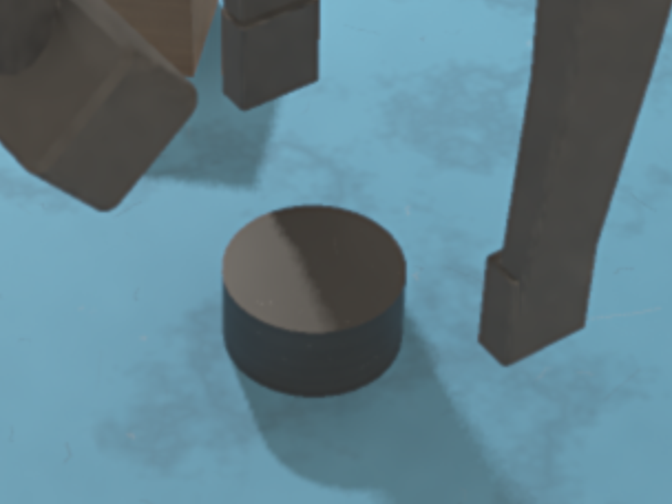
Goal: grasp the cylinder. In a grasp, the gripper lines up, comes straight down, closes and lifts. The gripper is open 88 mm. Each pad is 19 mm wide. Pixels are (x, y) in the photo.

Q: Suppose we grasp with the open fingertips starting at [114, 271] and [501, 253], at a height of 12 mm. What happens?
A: It's held firmly, and lifts cleanly.
